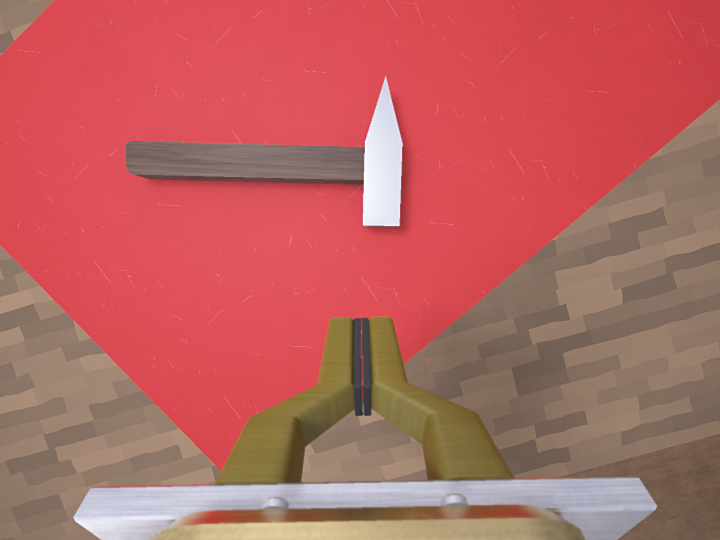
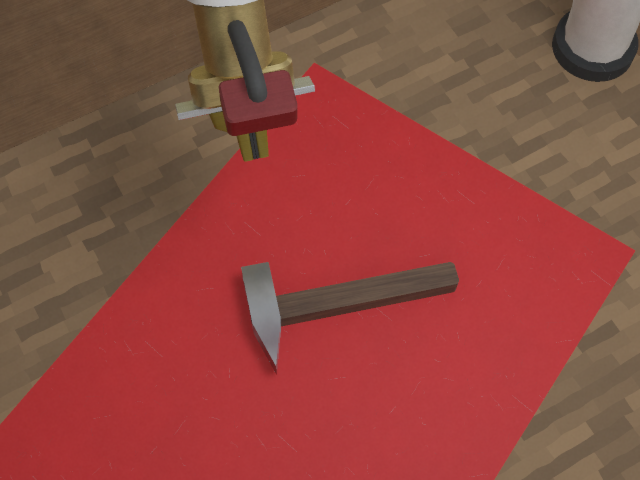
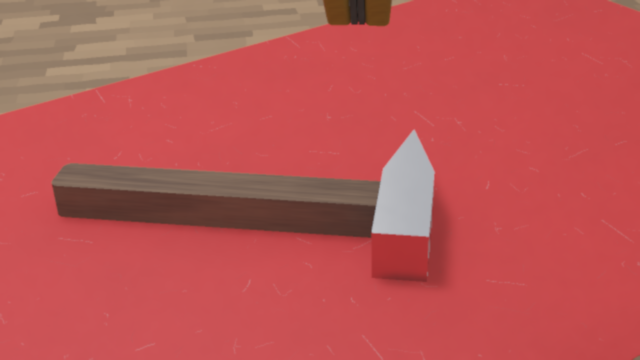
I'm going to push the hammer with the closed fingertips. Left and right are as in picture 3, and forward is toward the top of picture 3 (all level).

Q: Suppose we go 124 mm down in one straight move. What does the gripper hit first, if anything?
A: Nothing
